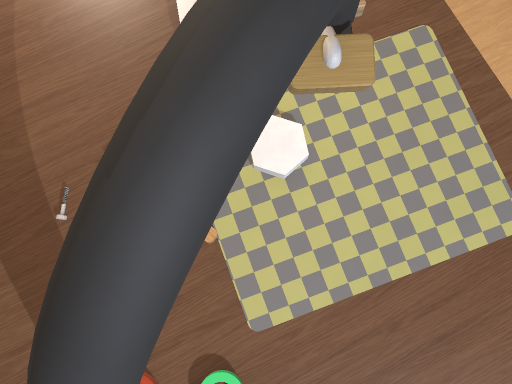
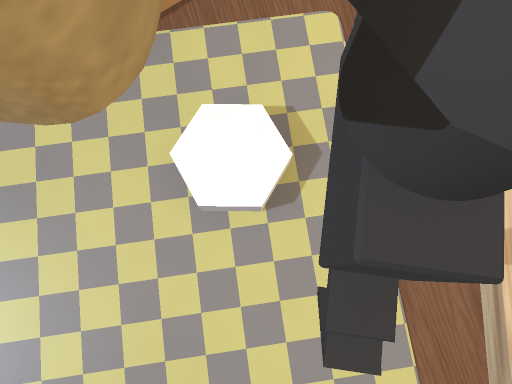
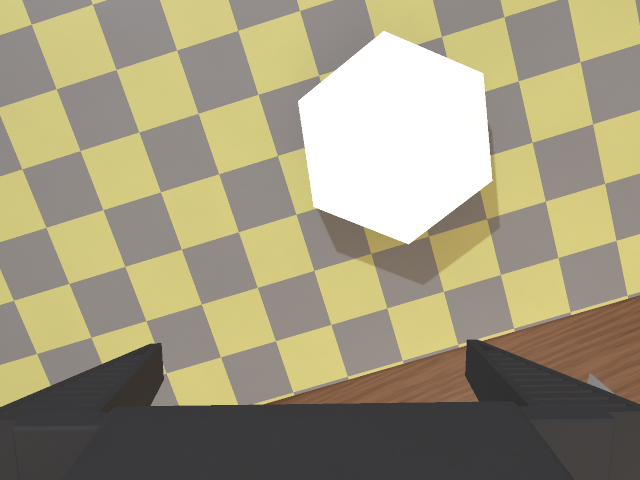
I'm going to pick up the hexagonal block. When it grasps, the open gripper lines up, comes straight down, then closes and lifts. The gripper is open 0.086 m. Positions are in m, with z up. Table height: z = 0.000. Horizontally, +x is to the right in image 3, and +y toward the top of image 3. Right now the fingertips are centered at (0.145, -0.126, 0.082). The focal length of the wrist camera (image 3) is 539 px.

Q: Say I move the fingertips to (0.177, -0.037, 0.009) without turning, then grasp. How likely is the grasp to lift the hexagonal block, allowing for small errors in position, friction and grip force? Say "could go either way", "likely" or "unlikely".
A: could go either way

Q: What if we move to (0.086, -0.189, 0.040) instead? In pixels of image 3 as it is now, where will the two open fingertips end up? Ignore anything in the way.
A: (45, 472) and (272, 468)

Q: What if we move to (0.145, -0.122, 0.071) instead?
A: (171, 334) and (456, 331)

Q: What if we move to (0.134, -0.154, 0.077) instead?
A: (133, 442) and (418, 438)

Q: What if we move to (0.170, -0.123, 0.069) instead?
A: (256, 333) and (536, 330)

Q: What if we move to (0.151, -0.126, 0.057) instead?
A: (201, 330) and (463, 327)

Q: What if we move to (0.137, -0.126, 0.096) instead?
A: (115, 383) and (448, 379)

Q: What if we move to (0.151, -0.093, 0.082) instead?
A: (179, 248) and (494, 245)

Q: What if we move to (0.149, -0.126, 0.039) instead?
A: (204, 312) and (441, 309)
